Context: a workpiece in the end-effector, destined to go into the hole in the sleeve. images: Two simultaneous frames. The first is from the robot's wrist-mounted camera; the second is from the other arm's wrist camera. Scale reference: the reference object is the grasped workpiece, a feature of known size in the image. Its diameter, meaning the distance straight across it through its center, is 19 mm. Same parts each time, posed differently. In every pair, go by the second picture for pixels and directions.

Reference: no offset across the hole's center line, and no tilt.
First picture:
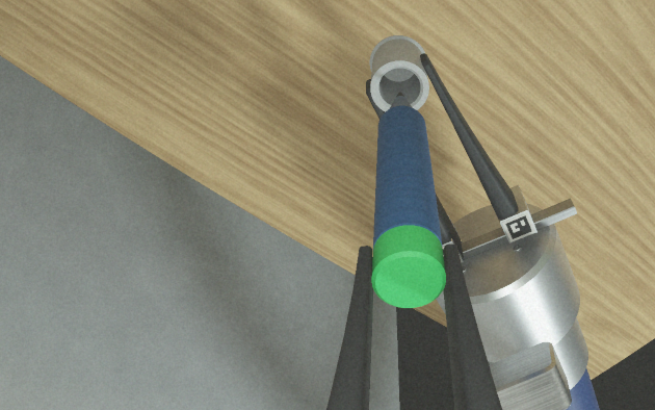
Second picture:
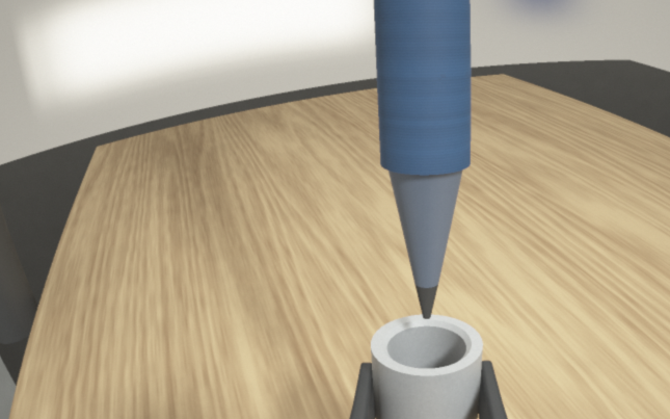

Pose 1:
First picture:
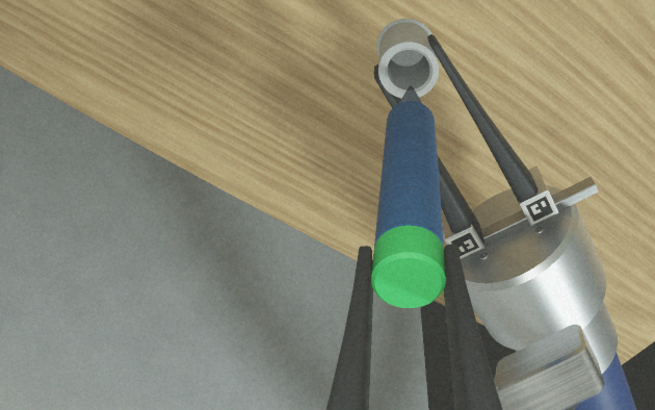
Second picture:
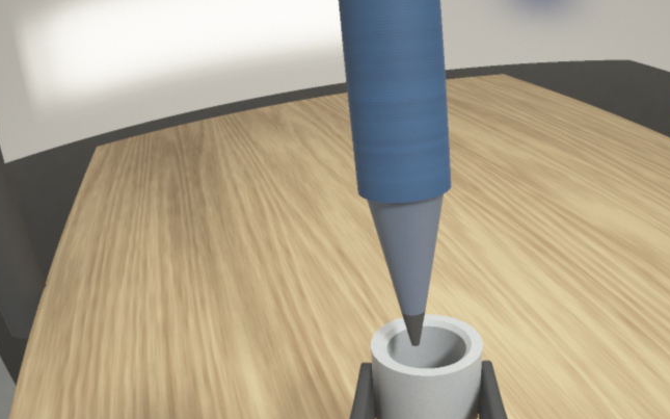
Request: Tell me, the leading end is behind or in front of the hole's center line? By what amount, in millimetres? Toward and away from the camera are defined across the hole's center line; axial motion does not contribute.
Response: 6.4 mm in front

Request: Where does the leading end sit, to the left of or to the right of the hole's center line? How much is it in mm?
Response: 2.7 mm left

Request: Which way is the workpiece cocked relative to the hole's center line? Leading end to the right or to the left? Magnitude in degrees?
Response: 3 degrees right

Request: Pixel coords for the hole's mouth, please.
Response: x=426, y=342

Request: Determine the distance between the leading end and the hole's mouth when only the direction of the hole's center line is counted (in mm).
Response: 3.7

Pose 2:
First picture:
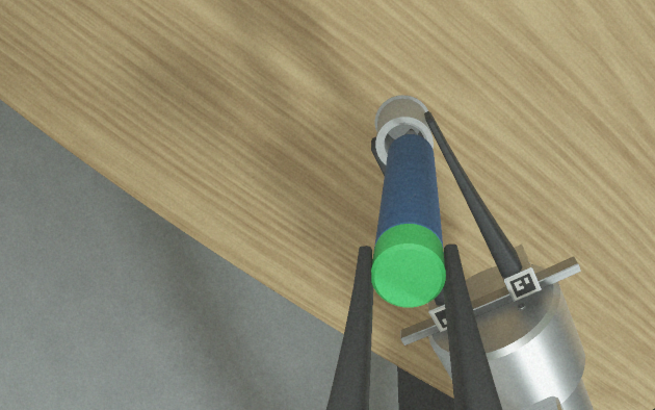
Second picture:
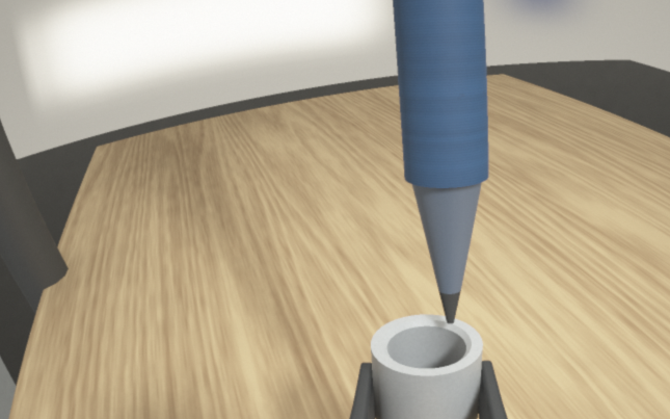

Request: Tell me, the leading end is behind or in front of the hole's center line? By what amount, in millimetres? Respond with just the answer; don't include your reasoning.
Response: 5.8 mm behind

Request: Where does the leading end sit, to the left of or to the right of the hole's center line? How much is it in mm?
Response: 5.8 mm right

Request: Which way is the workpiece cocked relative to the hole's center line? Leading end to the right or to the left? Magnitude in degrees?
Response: 2 degrees right

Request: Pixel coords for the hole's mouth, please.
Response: x=426, y=342

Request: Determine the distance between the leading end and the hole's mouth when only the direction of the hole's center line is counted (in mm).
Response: 2.4

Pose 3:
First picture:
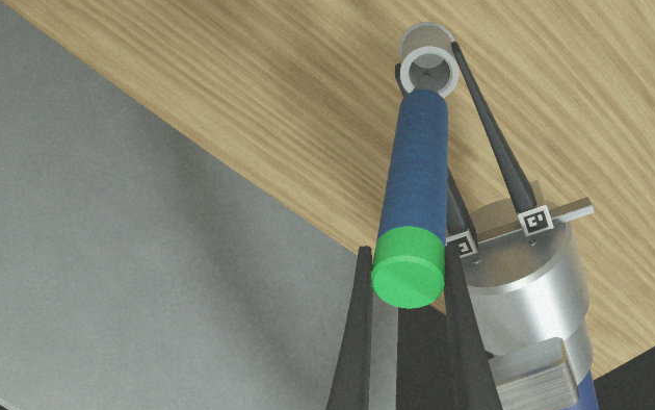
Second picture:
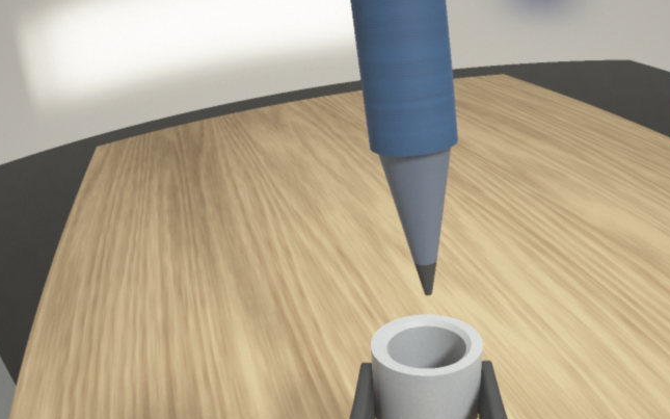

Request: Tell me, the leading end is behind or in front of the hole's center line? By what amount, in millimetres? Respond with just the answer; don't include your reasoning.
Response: 4.9 mm behind

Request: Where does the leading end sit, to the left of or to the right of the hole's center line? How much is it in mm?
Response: 0.4 mm right

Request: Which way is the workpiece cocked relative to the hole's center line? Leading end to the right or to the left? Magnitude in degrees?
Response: 4 degrees right

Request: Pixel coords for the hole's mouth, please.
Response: x=426, y=342

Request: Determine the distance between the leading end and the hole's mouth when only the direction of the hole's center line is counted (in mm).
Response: 10.9
